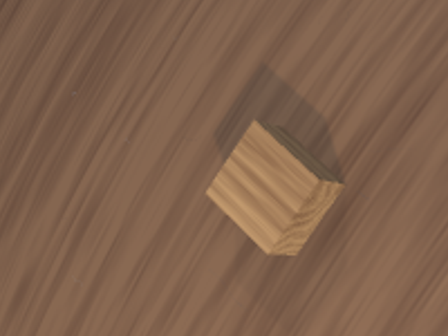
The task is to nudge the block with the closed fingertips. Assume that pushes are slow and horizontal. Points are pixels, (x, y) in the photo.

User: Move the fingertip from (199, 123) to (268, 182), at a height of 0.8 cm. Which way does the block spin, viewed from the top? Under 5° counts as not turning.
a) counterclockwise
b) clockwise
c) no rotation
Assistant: c
